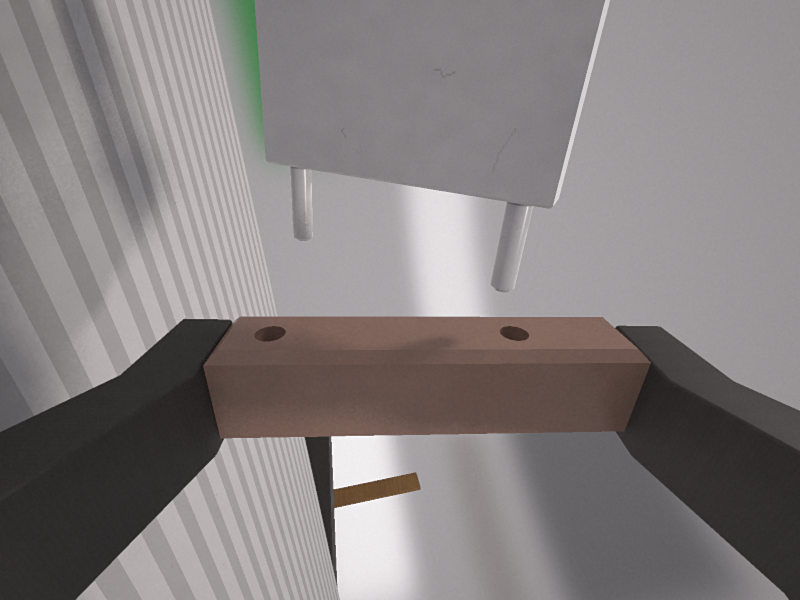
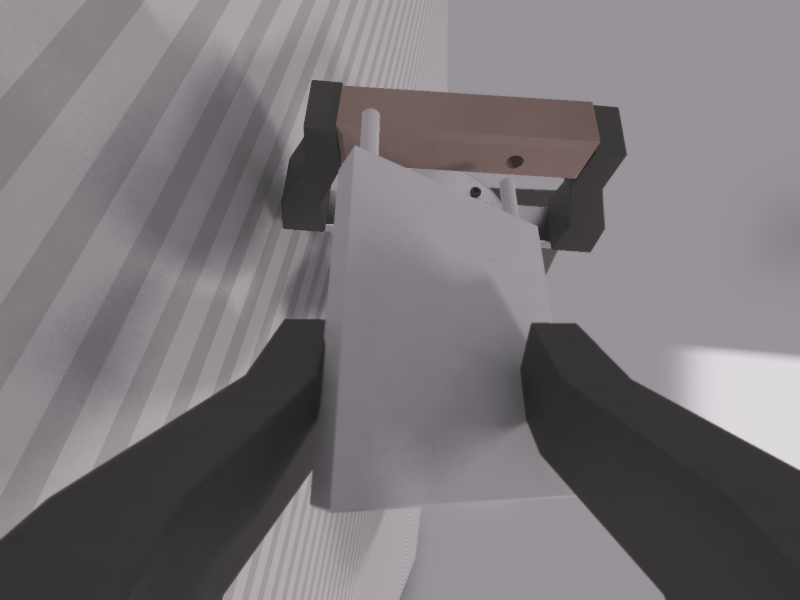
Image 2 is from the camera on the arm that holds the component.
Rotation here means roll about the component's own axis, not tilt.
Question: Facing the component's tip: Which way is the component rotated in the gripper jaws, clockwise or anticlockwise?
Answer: Anticlockwise

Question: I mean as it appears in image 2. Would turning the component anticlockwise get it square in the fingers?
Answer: Yes

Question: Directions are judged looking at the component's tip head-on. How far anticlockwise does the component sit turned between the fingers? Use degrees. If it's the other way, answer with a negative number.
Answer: +30

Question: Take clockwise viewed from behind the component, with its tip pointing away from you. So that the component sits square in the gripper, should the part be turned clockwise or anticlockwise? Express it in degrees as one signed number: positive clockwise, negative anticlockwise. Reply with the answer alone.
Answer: -30
